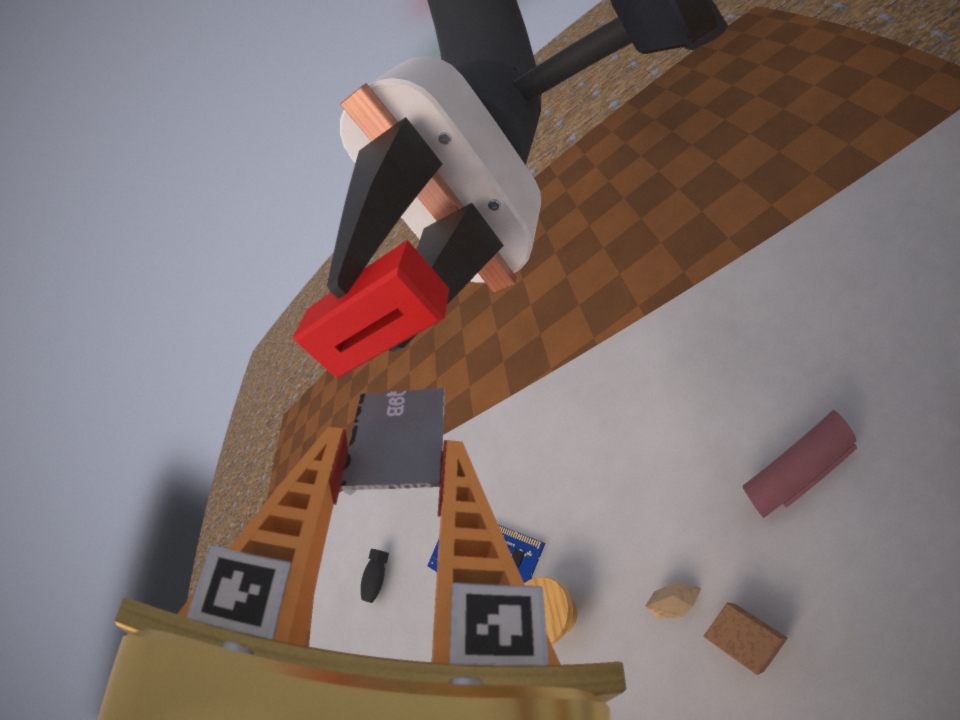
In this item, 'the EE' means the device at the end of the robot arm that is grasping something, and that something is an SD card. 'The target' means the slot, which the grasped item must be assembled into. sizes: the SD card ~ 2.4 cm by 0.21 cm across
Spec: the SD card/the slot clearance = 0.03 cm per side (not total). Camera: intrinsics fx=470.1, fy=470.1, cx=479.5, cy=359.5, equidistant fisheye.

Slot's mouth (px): (367, 331)
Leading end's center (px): (402, 393)
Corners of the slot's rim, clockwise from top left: (334, 346), (397, 308), (404, 314), (340, 352)
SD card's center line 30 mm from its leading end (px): (390, 480)
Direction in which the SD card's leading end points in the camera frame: [-0.02, -0.63, 0.77]
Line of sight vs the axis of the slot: 41 deg
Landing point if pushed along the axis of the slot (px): (406, 371)
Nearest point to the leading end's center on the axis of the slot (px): (360, 352)
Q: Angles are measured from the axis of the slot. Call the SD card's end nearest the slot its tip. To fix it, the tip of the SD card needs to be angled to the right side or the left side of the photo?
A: It needs to be angled to the right side.
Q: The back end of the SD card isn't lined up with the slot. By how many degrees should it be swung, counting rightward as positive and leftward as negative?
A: -2°
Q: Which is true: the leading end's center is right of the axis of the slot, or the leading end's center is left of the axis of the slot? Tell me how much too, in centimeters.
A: Right, 1.39 cm
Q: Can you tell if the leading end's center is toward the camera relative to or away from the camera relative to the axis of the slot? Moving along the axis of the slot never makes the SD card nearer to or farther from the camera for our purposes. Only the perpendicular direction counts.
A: Away
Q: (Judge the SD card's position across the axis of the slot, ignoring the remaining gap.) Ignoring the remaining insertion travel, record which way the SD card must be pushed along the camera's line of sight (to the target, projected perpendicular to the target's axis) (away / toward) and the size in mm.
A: Toward, 11.0 mm
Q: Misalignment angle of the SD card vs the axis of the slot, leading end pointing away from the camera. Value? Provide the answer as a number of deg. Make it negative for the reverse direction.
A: 4
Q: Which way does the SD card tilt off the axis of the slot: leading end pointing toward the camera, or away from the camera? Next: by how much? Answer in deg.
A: Away, 4 deg
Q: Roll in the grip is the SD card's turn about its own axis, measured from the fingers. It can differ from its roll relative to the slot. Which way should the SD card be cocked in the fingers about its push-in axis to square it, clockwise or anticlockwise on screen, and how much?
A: clockwise, 12°
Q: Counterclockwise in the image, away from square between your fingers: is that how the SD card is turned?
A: Yes
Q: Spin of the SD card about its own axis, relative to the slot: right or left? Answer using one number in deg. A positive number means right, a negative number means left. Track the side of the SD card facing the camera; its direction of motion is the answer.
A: 29
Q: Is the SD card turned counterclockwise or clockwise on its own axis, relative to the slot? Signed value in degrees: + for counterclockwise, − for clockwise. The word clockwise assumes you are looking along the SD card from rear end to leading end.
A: -29
